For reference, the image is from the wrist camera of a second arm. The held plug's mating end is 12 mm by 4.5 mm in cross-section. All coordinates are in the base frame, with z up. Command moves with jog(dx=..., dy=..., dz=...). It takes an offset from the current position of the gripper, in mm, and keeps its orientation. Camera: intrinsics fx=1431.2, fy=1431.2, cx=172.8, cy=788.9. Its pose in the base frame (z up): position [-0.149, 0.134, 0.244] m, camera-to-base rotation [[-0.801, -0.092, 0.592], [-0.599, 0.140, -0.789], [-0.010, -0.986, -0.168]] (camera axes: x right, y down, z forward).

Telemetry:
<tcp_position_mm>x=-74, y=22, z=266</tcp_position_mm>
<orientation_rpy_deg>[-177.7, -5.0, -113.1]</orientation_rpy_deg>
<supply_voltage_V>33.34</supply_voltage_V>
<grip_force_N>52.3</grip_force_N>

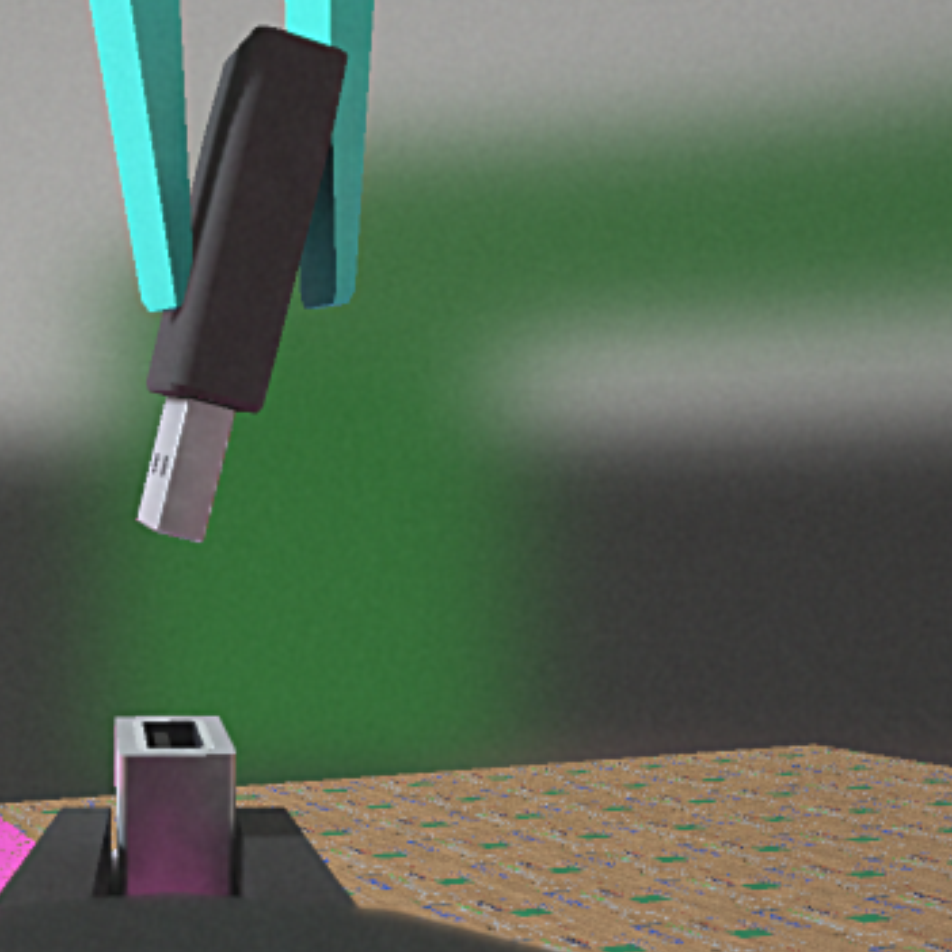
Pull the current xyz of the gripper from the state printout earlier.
x=-74, y=22, z=266
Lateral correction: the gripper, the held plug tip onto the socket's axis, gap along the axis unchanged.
jog(dx=-2, dy=3, dz=0)
